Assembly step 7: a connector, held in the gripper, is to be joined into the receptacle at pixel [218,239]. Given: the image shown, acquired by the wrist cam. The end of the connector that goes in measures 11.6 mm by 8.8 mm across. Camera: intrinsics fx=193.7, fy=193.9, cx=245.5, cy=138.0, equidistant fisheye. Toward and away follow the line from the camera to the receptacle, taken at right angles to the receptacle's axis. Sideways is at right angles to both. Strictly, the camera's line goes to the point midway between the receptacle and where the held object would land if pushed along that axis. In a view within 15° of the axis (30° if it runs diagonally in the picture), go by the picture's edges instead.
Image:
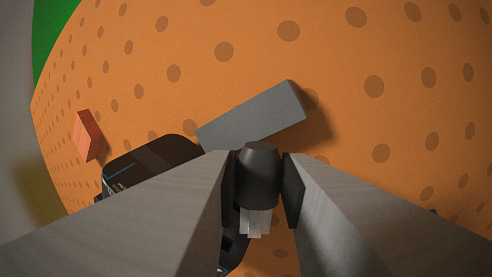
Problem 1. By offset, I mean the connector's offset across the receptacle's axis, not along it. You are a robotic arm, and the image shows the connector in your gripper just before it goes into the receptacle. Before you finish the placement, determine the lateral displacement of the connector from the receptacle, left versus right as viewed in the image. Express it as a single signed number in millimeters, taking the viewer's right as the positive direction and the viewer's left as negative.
+8.3 mm

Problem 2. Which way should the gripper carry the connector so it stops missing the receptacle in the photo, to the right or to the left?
It should carry it to the left.

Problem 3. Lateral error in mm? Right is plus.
8.3 mm

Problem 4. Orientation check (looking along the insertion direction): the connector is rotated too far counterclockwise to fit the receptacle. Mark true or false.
True

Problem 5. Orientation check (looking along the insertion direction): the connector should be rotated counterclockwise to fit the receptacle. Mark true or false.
False

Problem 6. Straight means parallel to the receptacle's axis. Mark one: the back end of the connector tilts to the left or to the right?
left

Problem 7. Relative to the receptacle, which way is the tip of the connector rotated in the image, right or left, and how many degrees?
Right, 25 degrees

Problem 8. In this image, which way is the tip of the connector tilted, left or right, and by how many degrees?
Right, 25 degrees

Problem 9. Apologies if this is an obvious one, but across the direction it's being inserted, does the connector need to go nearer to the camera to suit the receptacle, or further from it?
nearer

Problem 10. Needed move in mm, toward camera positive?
11.3 mm

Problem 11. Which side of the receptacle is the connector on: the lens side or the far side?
the far side
